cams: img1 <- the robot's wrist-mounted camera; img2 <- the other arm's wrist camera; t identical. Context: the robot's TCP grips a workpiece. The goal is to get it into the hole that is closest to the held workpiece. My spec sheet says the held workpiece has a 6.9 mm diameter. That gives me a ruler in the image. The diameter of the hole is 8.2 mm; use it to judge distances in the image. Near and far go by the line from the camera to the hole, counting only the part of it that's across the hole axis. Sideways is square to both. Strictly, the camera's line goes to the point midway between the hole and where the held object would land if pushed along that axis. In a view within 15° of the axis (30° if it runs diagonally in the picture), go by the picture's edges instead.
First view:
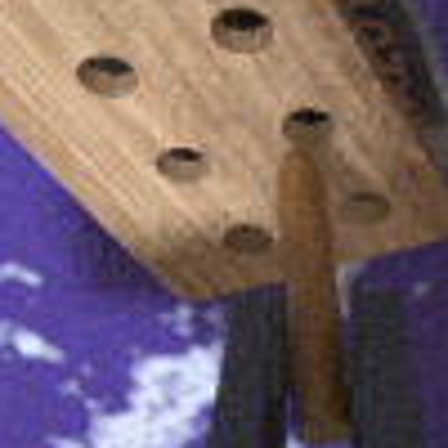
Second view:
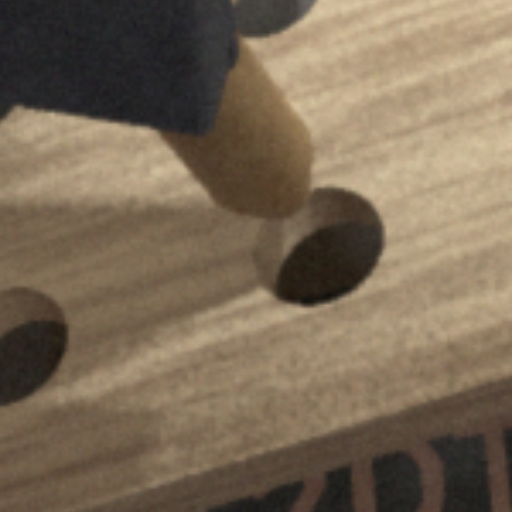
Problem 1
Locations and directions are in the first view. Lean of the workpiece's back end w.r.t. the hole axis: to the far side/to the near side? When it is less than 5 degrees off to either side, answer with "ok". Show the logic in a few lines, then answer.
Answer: If it were straight, the workpiece would be seen about 50° from end-on
It's seen about 50° from end-on
Its back end leans 50 - 50 = 0°
Answer: ok
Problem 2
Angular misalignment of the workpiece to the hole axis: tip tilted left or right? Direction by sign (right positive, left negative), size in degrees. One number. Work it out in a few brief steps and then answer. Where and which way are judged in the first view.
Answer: Tip at [297, 156]
30 mm back along its center line: [315, 347]
If it were straight, that would be at [292, 347]
The difference has a component of 22.9 px right
At about 8.37 px/mm, that's 22.9 / 8.37 = 2.7 mm
Its back end leans asin(2.7 / 30) = 5° that way, so its tip points left
Answer: -5
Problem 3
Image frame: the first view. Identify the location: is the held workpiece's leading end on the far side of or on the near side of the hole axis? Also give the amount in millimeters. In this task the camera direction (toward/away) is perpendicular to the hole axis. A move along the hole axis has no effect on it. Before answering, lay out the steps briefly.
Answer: The first view: tip at [297, 156], hole at [309, 128]
The second view: tip at [280, 190], hole at [318, 245]
Let g be the gap along the axis, d the offset away from the first view's camera, and s the offset to the right in the first view
s ≈ -1.5 mm
In the first view it looks 3.9 mm out along the axis: 0.75 g + 0.67 d = 3.9
In the second view it looks -0.3 mm across the axis (right is positive): -0.75 d - 0.67 s = -0.3
Solving: g = 3.6 mm, d = 1.7 mm
Answer: far side, 1.7 mm
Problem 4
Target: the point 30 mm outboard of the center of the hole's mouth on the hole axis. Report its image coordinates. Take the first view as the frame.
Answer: [305, 313]
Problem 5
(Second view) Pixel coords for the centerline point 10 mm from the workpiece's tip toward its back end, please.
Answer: [222, 114]
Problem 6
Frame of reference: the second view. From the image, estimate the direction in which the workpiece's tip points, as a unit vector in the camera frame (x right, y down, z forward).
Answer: [0.31, 0.42, 0.86]
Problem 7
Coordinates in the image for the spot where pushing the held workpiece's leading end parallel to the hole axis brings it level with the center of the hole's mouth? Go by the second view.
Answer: [299, 222]
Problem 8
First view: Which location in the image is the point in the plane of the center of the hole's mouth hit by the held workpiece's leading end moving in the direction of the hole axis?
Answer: [298, 135]
